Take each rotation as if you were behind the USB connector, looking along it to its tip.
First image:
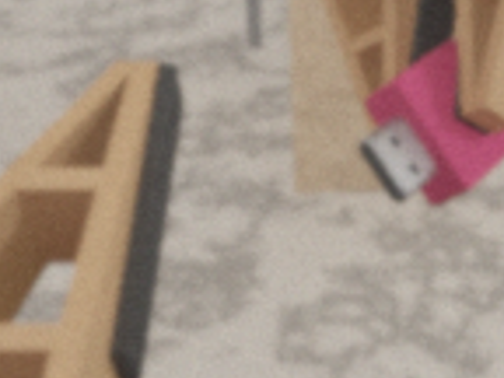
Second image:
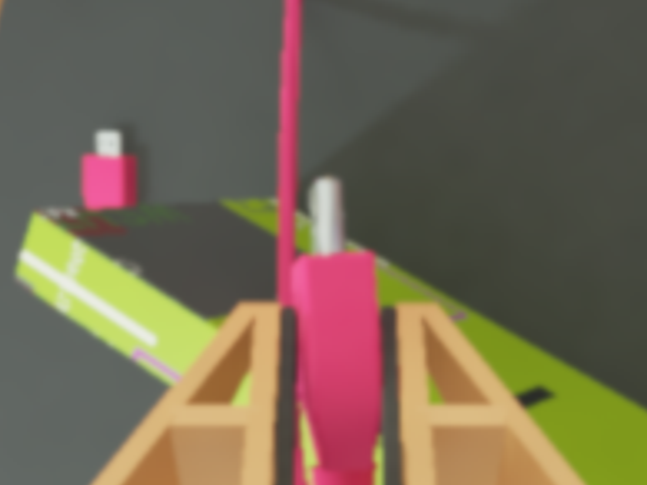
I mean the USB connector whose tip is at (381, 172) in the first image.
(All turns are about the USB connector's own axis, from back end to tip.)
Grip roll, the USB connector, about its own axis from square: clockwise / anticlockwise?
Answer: clockwise
